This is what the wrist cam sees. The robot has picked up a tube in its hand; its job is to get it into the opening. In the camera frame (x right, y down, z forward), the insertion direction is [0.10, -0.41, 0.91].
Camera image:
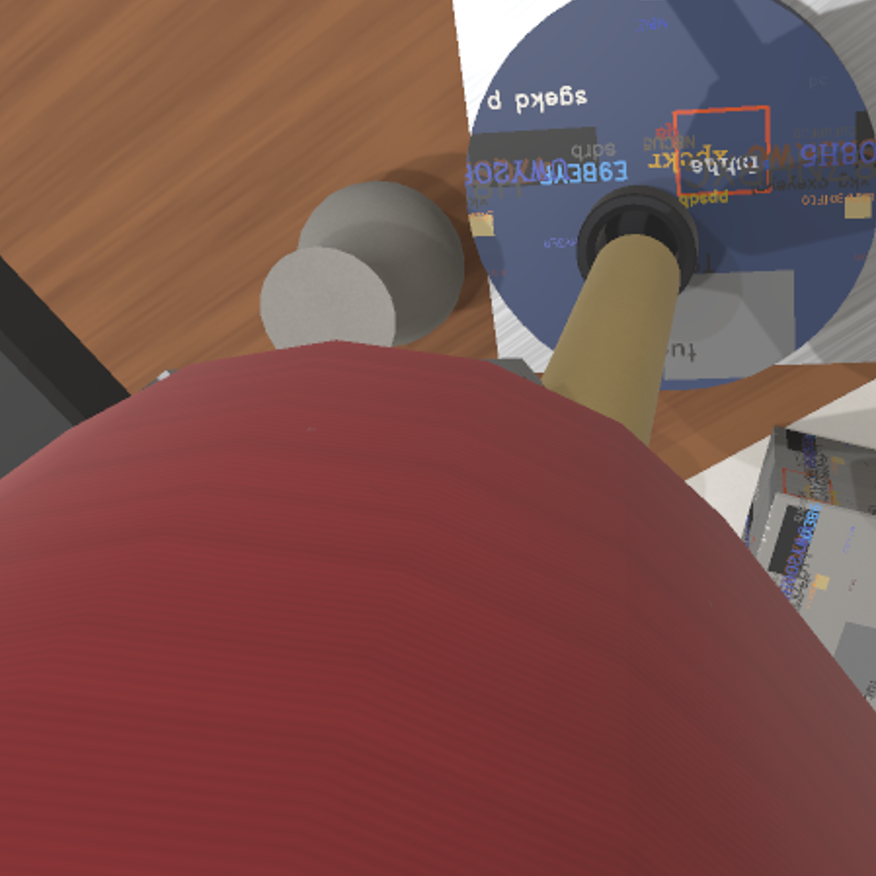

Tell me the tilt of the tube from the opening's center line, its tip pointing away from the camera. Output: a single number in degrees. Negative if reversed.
0
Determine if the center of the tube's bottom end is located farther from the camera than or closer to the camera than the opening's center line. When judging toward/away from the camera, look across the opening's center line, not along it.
closer
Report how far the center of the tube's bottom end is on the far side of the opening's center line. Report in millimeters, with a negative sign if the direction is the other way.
-1.3
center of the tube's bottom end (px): (636, 278)
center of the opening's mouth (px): (635, 254)
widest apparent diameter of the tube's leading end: 89 px
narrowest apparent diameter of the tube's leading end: 85 px
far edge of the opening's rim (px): (622, 291)
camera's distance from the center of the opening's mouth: 24.2 cm
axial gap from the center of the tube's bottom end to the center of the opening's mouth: 19.8 mm
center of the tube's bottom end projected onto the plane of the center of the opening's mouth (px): (645, 251)
